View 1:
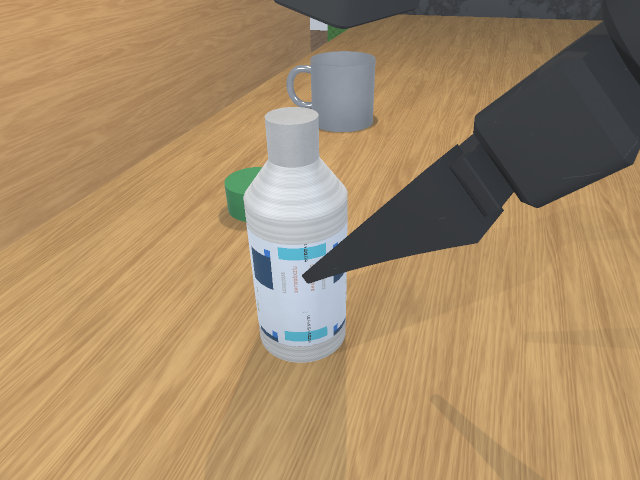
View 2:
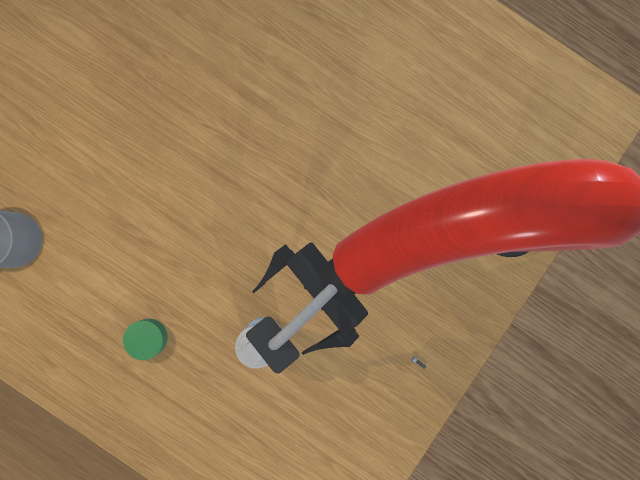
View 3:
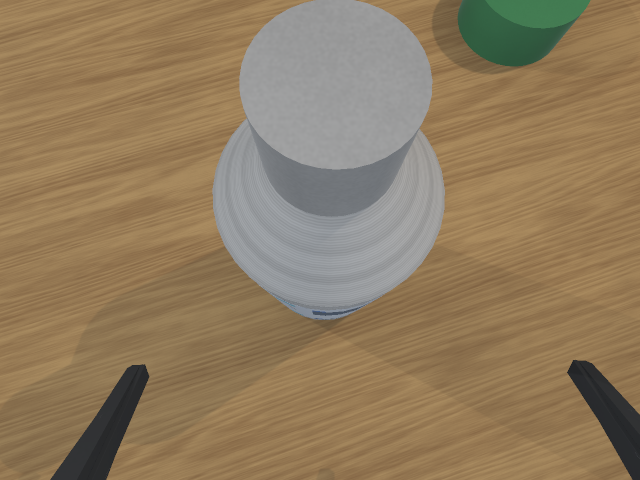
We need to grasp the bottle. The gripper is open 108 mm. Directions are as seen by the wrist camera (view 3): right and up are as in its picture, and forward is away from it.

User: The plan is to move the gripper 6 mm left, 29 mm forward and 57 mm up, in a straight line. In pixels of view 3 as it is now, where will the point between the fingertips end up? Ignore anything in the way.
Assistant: (331, 165)

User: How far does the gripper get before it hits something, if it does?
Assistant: All the way
